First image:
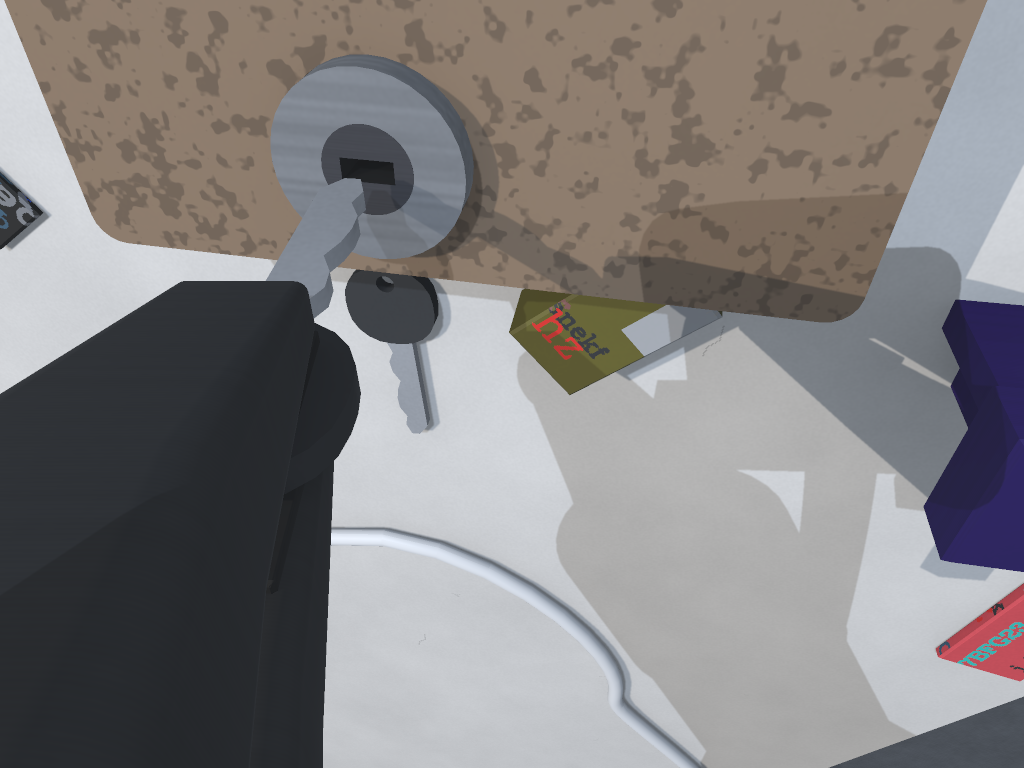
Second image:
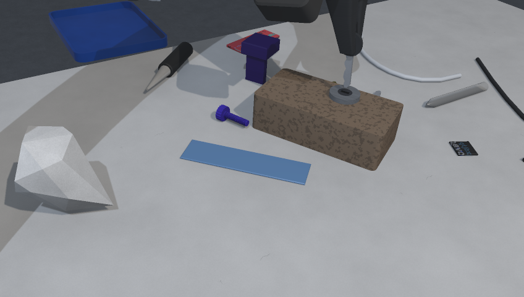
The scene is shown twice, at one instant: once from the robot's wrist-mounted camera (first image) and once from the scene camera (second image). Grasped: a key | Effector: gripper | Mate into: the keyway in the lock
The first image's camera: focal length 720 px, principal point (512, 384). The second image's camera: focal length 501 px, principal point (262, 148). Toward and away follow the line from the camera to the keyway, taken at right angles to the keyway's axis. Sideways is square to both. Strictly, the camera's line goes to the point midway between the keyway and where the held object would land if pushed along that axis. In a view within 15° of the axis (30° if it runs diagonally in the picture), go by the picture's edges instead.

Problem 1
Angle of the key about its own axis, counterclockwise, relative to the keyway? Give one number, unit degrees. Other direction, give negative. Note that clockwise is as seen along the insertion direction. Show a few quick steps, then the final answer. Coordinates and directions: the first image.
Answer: Across its tip, its midline runs from (346, 187) to (362, 188)
Matched to the keyway, that would run from (346, 187) to (362, 188)
So it's rolled about 0°
Answer: 0
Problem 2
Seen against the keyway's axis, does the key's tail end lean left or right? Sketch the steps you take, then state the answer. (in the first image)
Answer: Tip at (354, 187)
20 mm back along its center line: (306, 279)
If it were straight, that would be at (290, 271)
The difference has a component of 17.5 px right
At about 9.87 px/mm, that's 17.5 / 9.87 = 1.8 mm
Its tail end leans asin(1.8 / 20) = 5° that way, so its tip points left
Answer: Right
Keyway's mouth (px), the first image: (367, 171)
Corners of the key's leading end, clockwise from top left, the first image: (344, 178), (360, 179), (363, 197), (347, 196)
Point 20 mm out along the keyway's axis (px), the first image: (309, 248)
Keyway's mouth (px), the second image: (345, 92)
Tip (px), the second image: (345, 87)
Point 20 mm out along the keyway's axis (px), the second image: (348, 71)
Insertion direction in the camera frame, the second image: [-0.06, 0.81, 0.59]
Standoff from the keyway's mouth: 5.1 mm
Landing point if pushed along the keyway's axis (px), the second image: (345, 92)
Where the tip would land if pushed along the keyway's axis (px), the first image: (367, 170)
